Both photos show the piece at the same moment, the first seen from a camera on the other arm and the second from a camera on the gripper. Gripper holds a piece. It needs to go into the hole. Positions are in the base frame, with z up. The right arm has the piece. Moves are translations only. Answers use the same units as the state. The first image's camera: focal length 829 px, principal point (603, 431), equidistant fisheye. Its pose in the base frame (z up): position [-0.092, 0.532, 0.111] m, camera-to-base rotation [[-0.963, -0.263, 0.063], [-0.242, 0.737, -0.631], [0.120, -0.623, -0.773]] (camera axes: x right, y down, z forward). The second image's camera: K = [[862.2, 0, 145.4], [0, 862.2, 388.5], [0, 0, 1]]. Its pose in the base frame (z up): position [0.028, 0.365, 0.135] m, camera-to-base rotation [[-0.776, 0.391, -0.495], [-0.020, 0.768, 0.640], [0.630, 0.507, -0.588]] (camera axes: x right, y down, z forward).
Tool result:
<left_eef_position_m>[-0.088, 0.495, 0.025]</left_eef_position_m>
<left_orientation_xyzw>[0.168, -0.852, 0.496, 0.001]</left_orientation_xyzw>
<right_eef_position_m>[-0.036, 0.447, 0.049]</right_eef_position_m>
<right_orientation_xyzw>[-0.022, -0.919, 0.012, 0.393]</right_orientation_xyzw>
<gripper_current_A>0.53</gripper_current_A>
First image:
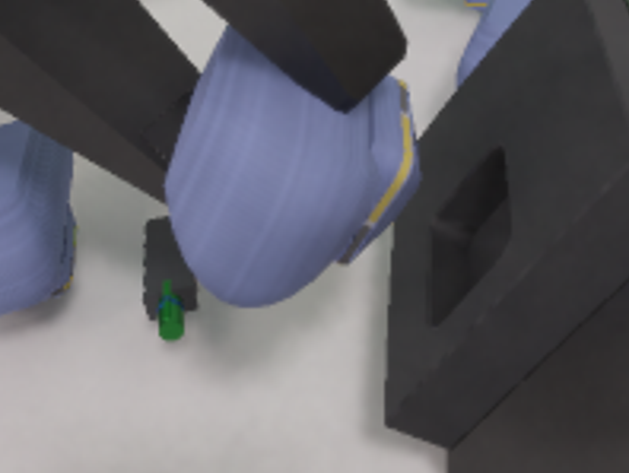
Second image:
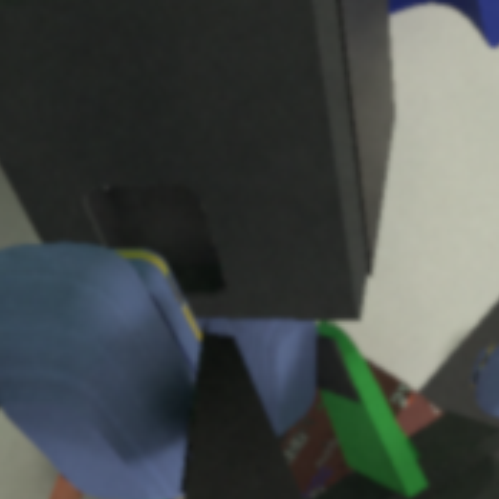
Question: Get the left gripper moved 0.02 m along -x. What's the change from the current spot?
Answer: [-0.020, 0.000, 0.000]
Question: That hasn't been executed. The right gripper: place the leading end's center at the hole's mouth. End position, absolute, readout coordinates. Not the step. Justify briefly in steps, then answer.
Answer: Now at [-0.036, 0.447, 0.049]
Move by [-0.010, 0.000, -0.006]
x: -0.036 - 0.010 = -0.046
y: 0.447 + 0.000 = 0.447
z: 0.049 - 0.006 = 0.043
Answer: [-0.046, 0.447, 0.043]
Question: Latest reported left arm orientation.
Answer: [0.168, -0.852, 0.496, 0.001]
